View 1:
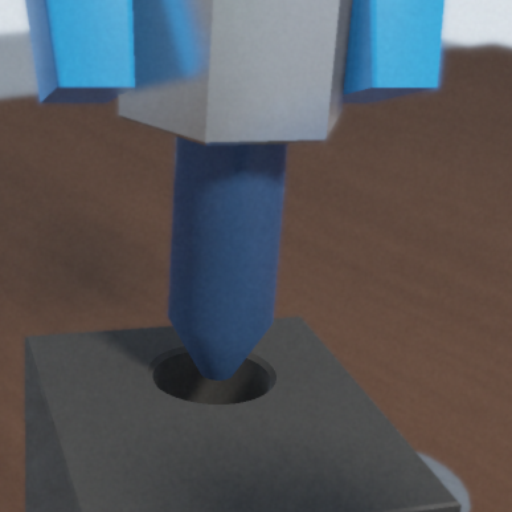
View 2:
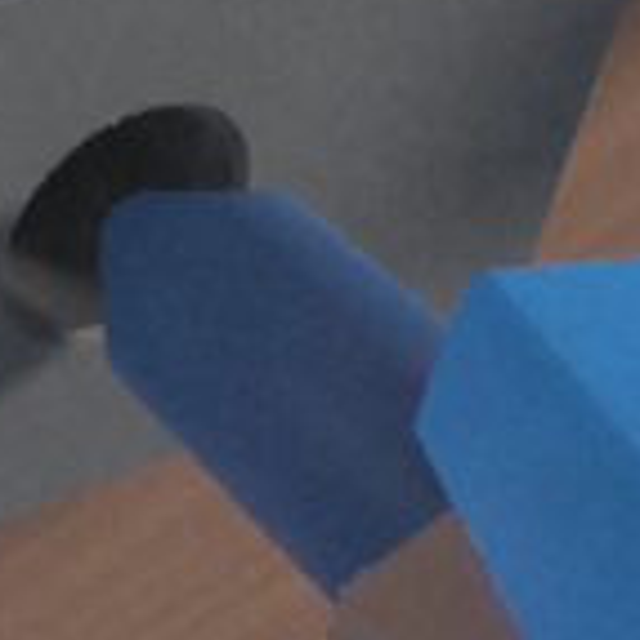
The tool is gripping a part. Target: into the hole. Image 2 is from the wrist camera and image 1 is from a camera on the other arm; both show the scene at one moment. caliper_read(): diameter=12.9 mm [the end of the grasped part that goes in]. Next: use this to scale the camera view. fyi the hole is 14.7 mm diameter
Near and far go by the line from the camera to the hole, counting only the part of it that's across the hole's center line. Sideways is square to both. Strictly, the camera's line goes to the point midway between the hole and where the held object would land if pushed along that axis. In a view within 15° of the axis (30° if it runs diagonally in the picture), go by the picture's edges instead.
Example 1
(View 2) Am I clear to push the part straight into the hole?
Yes. It's lined up and straight, so guide it straight in.
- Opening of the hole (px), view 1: (212, 372)
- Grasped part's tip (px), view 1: (216, 372)
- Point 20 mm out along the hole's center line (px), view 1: (222, 220)
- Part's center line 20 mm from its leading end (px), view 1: (226, 219)
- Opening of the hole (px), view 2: (124, 229)
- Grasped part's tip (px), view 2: (132, 222)
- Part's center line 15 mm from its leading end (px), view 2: (293, 373)
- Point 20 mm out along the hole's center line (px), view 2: (345, 438)
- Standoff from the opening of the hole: 0 mm
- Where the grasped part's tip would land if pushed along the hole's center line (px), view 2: (130, 221)
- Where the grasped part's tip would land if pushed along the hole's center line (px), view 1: (216, 373)
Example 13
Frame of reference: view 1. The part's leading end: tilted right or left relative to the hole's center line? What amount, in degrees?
0°
